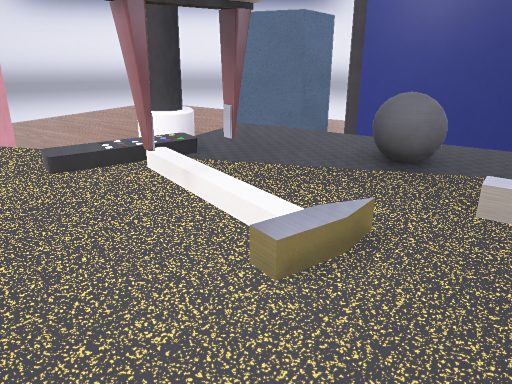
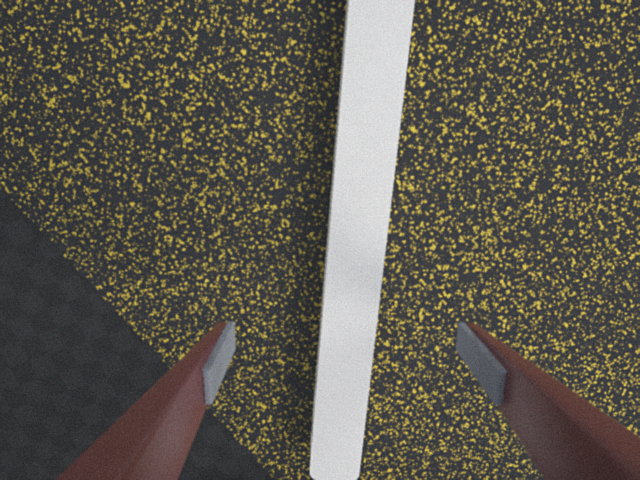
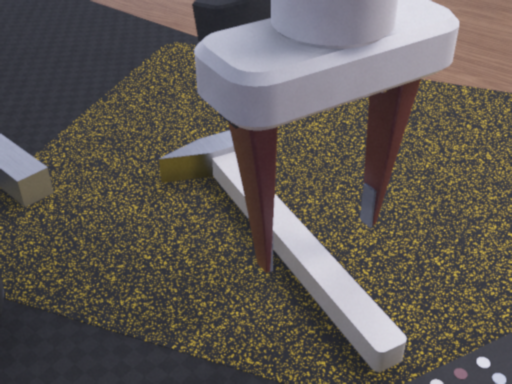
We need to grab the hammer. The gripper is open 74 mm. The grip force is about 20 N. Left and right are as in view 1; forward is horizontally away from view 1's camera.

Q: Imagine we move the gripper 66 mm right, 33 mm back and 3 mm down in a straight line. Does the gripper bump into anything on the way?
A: No.
